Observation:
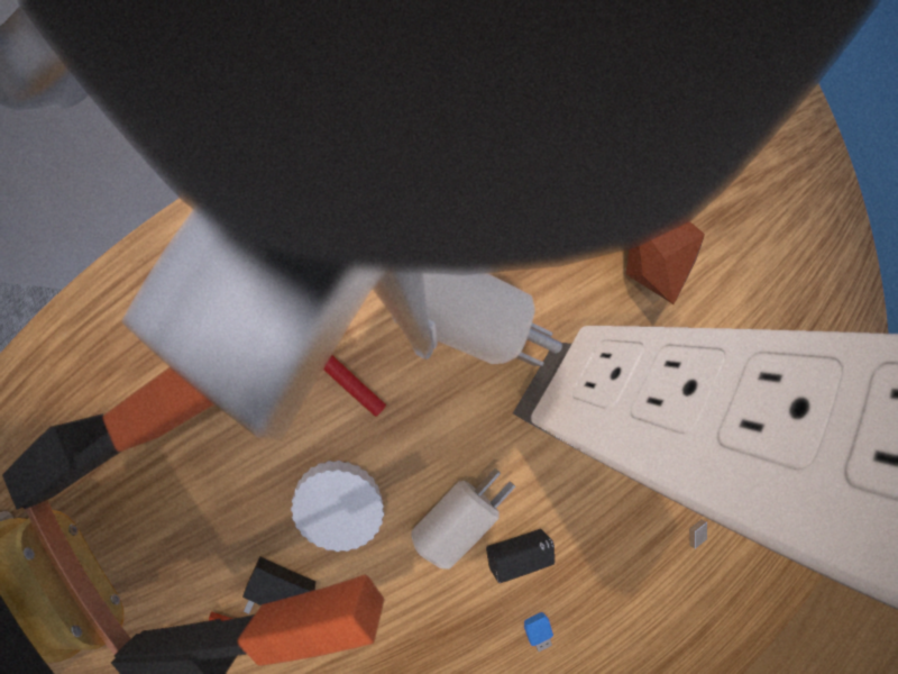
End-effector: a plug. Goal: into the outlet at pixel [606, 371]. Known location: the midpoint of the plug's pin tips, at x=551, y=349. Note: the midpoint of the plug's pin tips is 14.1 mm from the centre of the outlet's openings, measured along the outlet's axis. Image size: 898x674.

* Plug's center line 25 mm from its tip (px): x=496, y=323
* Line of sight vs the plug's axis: 62 degrees
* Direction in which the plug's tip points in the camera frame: [0.89, 0.38, 0.24]
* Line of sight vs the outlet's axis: 56 degrees
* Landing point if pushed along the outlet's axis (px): x=576, y=367

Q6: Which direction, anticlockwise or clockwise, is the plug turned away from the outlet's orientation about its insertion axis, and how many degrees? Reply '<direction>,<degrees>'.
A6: anticlockwise,9

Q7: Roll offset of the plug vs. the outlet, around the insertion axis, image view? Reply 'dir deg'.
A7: ccw 9

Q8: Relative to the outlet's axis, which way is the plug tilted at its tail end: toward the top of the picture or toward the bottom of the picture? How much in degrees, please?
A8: 9 degrees down

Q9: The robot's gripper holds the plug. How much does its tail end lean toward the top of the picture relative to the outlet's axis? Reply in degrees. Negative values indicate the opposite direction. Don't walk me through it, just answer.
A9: -9

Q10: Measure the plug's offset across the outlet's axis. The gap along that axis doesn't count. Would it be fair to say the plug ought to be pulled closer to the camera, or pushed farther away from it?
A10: pulled

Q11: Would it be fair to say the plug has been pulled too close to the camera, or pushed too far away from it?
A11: pushed
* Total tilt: 10 degrees
